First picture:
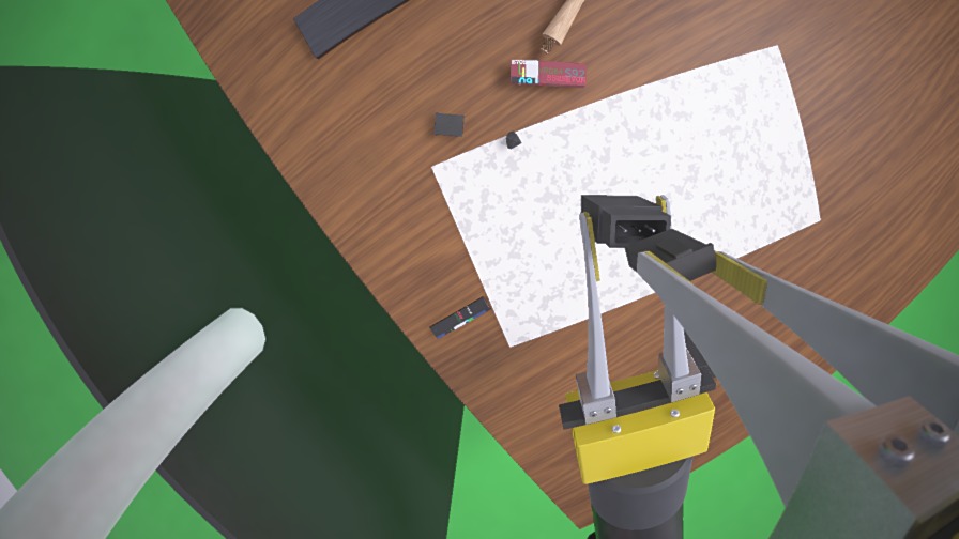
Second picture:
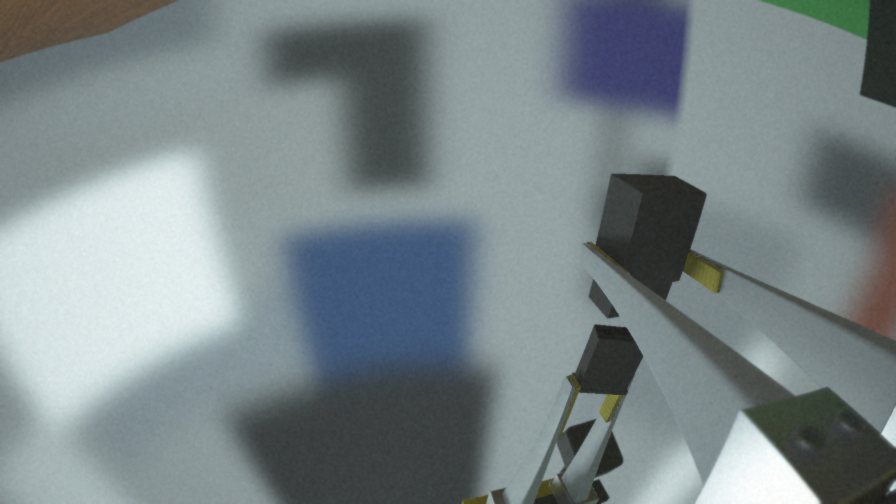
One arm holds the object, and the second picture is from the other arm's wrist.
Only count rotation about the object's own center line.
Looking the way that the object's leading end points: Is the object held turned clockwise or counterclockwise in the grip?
Counterclockwise
